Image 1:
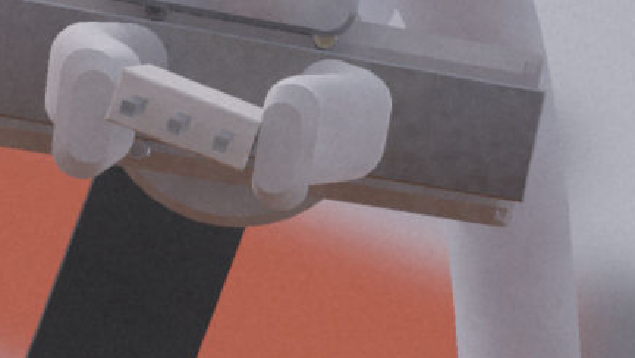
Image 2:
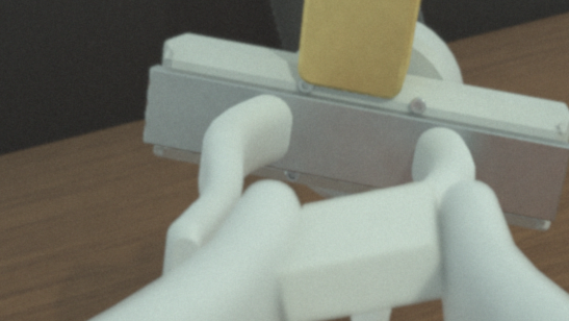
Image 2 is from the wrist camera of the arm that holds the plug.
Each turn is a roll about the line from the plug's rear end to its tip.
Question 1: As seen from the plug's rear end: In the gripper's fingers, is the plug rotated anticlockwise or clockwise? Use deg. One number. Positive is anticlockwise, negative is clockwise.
12
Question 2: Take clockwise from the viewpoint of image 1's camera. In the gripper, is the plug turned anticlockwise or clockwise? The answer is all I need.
Clockwise
